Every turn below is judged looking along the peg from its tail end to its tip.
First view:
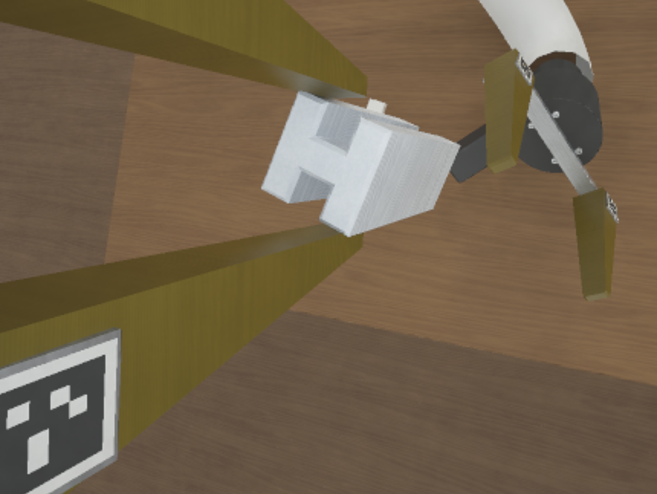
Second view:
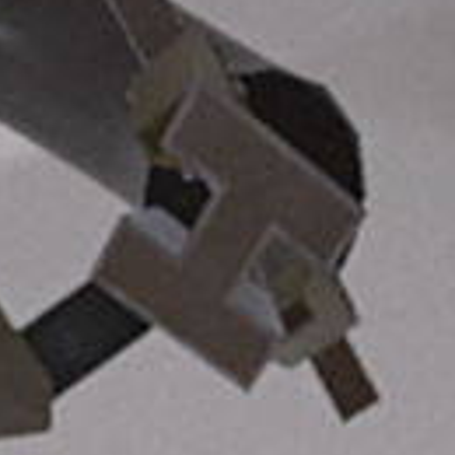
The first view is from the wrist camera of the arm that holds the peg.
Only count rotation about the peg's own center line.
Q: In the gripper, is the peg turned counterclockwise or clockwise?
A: Clockwise
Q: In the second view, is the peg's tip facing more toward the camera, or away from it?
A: Toward
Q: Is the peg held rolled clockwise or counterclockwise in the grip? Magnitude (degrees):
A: Clockwise, 23°
